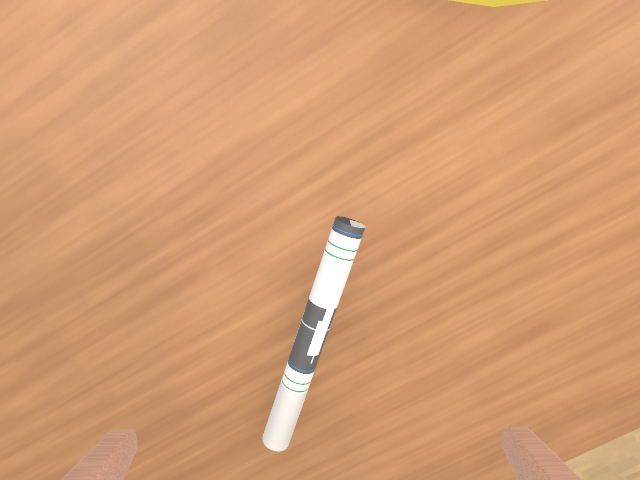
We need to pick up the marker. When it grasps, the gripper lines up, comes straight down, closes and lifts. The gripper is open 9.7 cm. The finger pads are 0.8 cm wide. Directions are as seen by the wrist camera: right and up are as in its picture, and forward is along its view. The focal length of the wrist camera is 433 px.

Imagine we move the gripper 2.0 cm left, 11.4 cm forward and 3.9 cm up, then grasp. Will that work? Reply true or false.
true
